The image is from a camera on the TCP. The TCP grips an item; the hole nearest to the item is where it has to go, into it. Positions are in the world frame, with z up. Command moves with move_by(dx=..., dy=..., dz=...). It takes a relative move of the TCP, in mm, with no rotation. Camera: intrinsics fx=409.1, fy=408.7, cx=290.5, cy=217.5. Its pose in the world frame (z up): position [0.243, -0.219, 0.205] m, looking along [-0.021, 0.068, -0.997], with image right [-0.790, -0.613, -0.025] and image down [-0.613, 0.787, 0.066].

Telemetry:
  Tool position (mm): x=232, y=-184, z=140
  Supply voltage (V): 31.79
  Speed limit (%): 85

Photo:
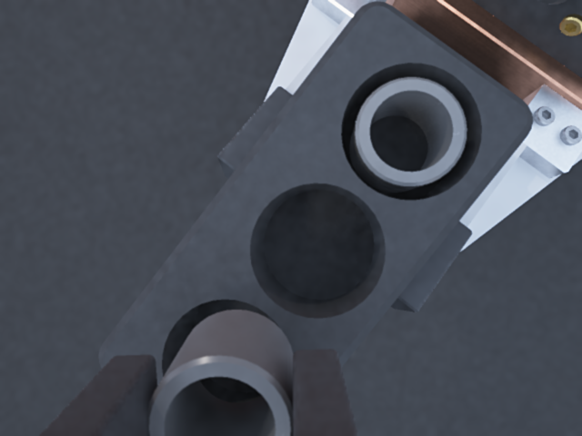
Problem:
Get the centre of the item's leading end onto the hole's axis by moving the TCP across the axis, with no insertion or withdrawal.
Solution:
move_by(dx=1, dy=4, dz=0)

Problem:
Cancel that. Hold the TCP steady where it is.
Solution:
move_by(dx=0, dy=0, dz=0)
